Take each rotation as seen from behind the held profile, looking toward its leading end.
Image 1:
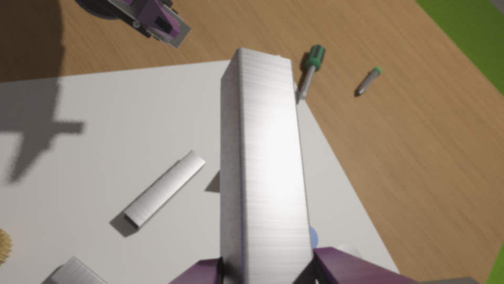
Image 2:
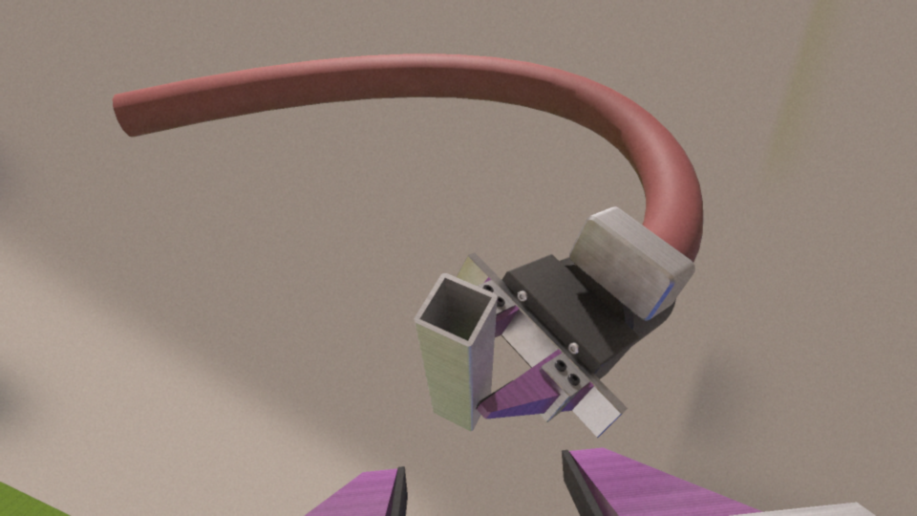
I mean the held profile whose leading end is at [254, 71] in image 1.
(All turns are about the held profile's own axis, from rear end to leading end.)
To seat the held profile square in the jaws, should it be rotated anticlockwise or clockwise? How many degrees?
23° anticlockwise
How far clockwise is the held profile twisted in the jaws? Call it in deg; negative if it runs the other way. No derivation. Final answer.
23
